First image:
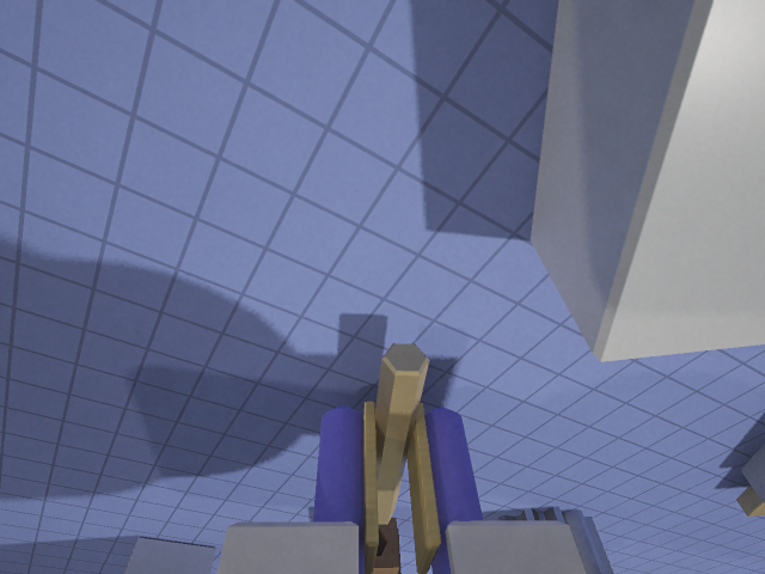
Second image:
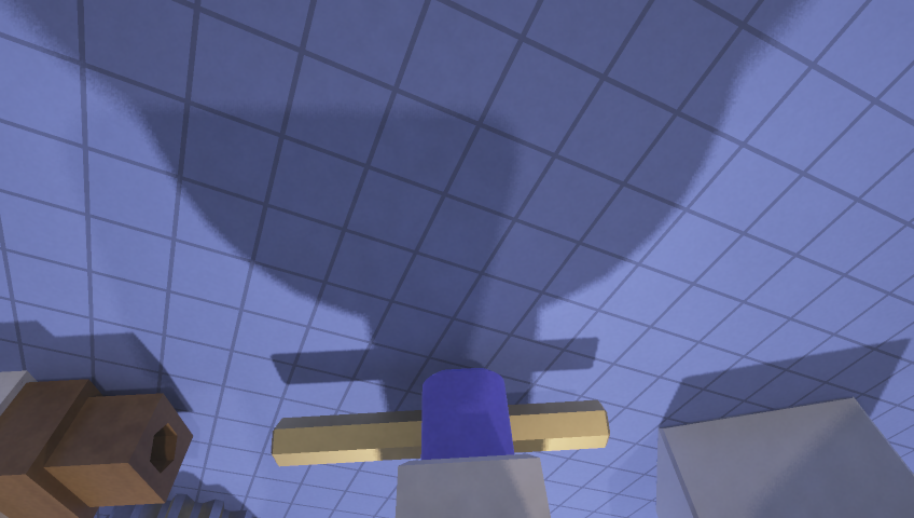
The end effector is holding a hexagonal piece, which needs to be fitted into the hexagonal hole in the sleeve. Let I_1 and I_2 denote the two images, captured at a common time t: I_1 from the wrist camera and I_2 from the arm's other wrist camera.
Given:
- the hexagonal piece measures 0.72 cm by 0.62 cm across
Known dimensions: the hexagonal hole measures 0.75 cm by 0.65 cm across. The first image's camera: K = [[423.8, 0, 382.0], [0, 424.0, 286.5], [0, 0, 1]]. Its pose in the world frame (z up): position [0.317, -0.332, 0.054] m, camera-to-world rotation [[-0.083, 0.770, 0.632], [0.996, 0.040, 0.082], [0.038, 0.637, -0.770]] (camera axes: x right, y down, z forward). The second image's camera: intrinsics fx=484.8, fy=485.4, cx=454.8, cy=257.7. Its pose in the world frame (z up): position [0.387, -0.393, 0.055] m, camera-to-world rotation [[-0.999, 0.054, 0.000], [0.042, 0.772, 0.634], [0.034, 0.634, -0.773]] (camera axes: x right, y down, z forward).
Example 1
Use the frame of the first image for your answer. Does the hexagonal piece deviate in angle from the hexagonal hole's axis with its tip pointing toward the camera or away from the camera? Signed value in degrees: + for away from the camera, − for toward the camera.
0
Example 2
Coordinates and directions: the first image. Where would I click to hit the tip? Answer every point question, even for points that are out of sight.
(378, 510)
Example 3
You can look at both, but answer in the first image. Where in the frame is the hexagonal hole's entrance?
(373, 541)
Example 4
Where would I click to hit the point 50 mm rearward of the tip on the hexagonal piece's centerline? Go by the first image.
(404, 363)
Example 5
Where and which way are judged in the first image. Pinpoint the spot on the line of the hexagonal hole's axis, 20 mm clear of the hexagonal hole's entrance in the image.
(379, 506)
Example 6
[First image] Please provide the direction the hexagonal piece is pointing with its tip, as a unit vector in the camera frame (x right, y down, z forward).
[-0.08, 0.77, 0.63]
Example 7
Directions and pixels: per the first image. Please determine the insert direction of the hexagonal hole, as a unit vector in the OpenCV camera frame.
[-0.08, 0.77, 0.63]
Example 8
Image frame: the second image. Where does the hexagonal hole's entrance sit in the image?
(164, 447)
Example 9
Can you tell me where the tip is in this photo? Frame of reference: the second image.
(277, 441)
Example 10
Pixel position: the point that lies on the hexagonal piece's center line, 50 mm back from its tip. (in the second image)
(594, 423)
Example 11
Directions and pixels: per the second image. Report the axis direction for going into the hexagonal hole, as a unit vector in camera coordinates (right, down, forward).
[-1.00, 0.05, 0.00]
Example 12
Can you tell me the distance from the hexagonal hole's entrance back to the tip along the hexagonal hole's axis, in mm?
18 mm
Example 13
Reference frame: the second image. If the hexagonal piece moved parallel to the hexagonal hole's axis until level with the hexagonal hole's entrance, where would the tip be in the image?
(164, 448)
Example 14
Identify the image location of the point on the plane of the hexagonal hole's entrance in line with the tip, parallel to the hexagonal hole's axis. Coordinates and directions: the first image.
(373, 541)
